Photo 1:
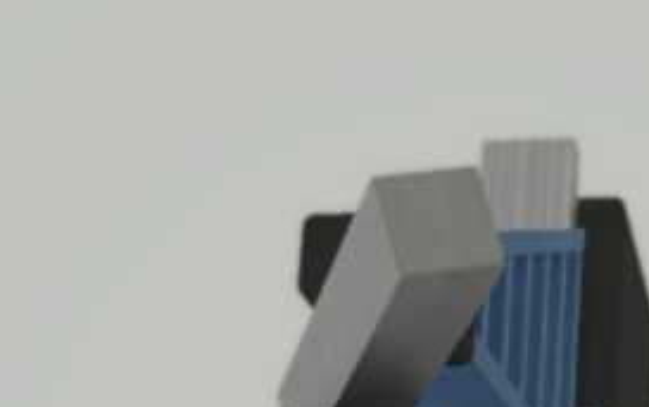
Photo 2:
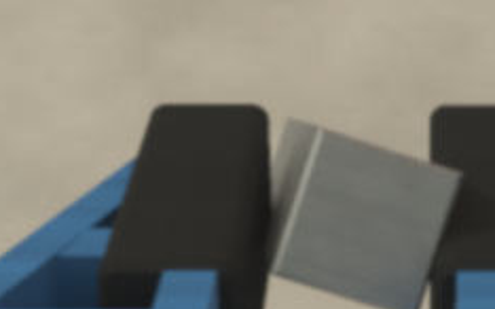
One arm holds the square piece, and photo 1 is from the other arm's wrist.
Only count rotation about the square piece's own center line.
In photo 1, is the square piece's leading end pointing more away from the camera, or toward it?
Toward
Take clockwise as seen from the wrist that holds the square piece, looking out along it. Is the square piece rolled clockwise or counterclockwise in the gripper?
Clockwise
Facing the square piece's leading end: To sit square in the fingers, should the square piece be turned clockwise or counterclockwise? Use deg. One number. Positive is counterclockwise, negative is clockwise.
-18
